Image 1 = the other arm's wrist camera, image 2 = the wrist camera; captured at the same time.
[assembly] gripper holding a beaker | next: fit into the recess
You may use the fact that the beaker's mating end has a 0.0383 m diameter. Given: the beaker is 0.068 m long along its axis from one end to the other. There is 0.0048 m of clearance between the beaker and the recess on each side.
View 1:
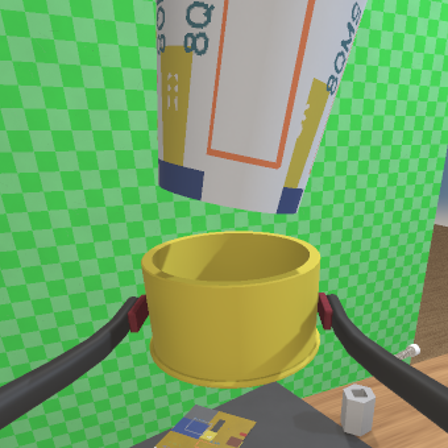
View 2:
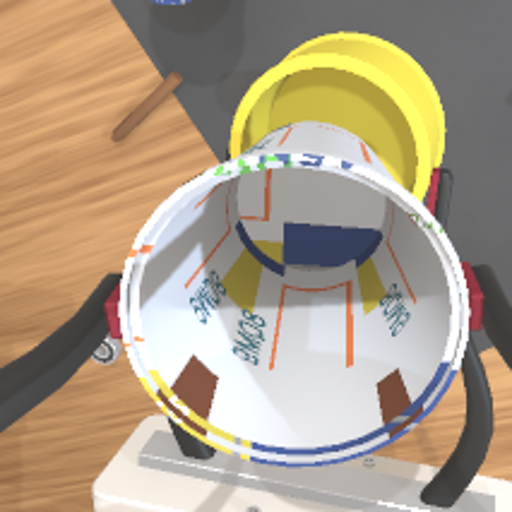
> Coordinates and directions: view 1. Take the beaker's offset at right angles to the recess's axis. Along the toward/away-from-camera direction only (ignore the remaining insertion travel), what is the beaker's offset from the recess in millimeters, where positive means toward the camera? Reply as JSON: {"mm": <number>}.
{"mm": 4.8}
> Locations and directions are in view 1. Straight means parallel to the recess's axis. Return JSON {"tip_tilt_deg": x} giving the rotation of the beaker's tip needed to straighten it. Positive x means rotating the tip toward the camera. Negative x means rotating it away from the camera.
{"tip_tilt_deg": -3}
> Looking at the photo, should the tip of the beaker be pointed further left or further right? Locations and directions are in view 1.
It should be pointed further right.
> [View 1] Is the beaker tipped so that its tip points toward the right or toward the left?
Its tip points toward the left.
